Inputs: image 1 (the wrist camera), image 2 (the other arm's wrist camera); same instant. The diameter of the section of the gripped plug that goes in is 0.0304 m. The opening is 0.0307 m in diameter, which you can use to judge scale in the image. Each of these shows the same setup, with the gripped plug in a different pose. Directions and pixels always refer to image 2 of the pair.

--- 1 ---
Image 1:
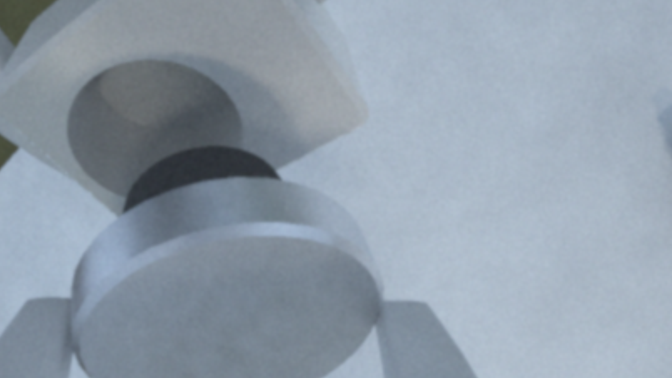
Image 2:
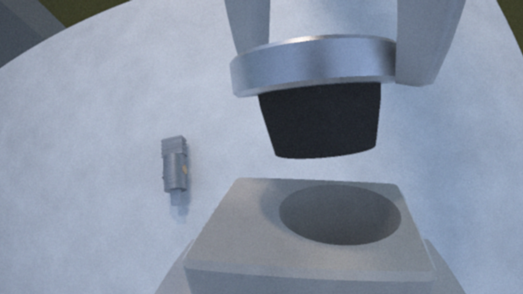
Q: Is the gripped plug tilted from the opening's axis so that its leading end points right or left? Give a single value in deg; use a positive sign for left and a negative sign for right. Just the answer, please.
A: -7.8
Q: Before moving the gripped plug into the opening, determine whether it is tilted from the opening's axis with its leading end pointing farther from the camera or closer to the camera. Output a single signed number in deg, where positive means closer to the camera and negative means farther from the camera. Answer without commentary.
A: 7.0
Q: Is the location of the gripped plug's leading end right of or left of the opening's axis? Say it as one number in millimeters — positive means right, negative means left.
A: -5

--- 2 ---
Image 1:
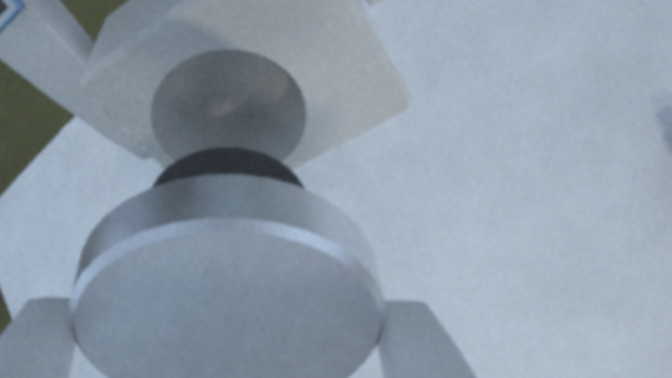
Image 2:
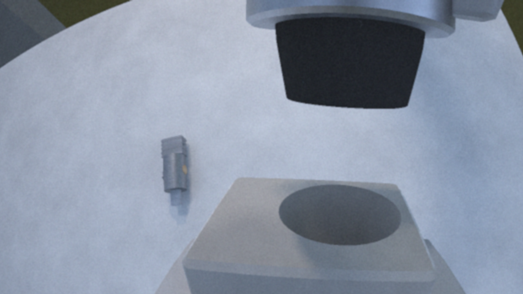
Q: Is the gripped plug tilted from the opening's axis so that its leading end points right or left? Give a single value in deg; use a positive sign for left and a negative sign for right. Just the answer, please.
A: 0.0
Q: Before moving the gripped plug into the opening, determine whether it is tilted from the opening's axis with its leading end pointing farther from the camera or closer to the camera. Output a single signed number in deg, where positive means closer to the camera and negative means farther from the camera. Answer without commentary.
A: 0.0
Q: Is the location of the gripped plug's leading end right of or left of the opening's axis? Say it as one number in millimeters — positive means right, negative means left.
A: 0

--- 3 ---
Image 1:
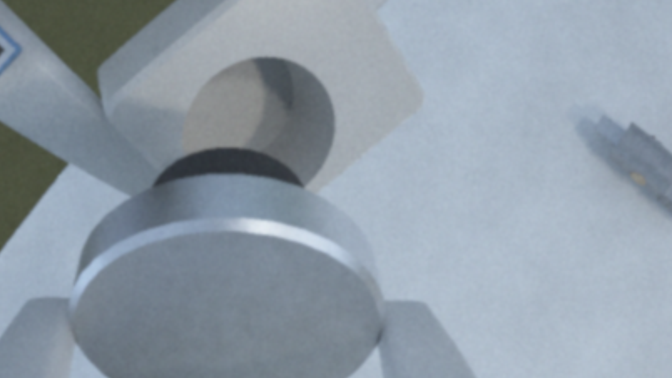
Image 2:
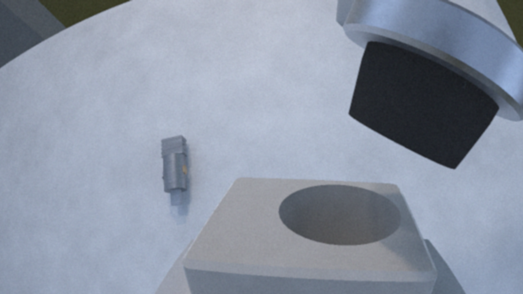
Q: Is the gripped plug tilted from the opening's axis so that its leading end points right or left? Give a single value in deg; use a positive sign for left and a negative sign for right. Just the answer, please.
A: 19.7
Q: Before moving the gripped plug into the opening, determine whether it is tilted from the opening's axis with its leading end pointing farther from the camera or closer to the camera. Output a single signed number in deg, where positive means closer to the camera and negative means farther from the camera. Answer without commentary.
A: 6.4
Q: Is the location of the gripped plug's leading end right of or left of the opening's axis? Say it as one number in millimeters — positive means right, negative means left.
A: 13

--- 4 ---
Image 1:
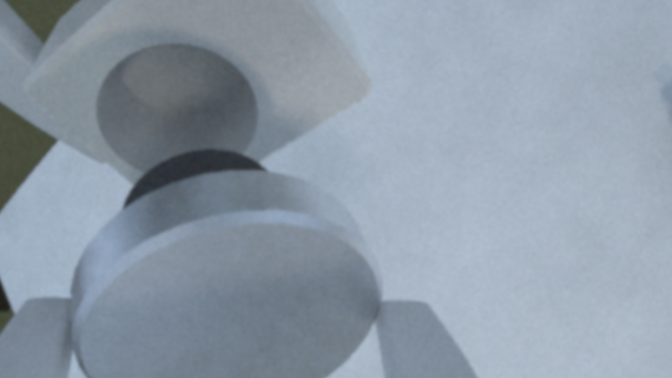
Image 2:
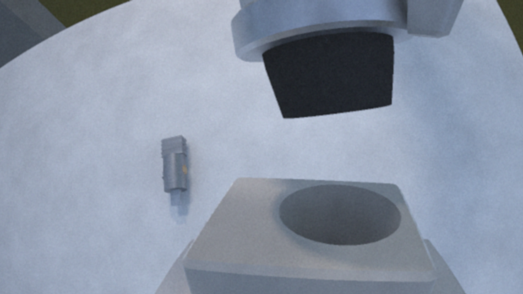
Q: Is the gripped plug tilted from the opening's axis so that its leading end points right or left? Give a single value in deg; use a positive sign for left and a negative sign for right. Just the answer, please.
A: -10.5
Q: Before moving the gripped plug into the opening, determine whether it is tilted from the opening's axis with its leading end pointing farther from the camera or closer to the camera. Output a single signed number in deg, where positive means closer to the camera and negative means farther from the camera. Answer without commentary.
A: 5.9
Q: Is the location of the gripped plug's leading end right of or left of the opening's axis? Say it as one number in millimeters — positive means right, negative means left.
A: -2

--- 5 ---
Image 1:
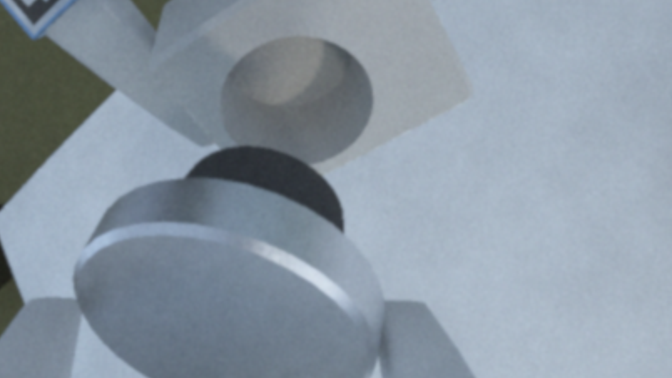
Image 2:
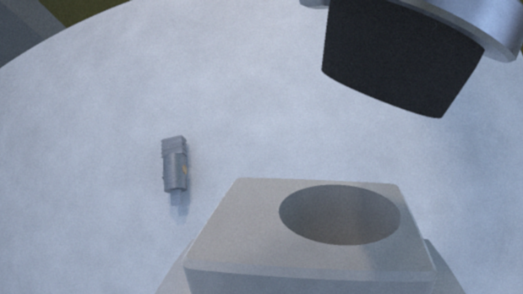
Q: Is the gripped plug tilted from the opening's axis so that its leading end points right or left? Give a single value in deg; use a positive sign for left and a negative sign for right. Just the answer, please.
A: 15.6
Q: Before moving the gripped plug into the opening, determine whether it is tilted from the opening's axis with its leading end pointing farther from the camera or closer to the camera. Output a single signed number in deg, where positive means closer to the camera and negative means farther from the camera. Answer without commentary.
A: -4.8
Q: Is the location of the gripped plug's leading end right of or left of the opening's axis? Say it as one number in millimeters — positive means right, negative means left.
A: 7
